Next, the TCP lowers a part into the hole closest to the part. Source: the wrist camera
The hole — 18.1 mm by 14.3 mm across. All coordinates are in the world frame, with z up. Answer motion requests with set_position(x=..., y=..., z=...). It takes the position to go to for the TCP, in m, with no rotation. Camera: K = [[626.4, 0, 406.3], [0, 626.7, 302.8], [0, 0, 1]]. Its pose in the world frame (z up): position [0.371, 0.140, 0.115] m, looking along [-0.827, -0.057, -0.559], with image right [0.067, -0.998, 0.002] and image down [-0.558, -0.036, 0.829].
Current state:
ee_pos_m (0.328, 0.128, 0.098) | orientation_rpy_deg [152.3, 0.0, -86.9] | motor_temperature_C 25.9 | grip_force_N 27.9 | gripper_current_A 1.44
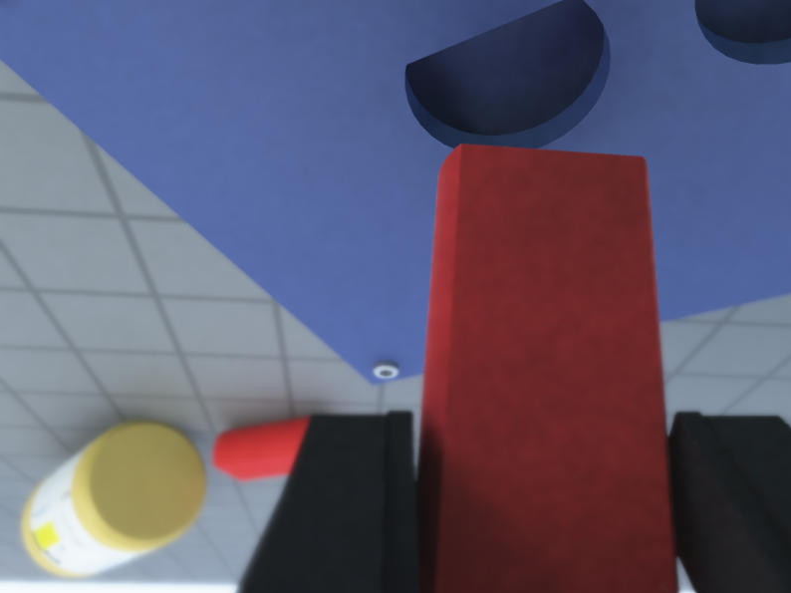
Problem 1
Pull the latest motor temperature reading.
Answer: 25.9 C

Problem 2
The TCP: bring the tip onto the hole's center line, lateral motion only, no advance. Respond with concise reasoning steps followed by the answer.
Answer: Now at (0.328, 0.128, 0.098)
Move by (0.004, 0.003, 0.000)
x: 0.328 + 0.004 = 0.332
y: 0.128 + 0.003 = 0.131
z: 0.098 + 0.000 = 0.098
Answer: set_position(x=0.332, y=0.131, z=0.098)
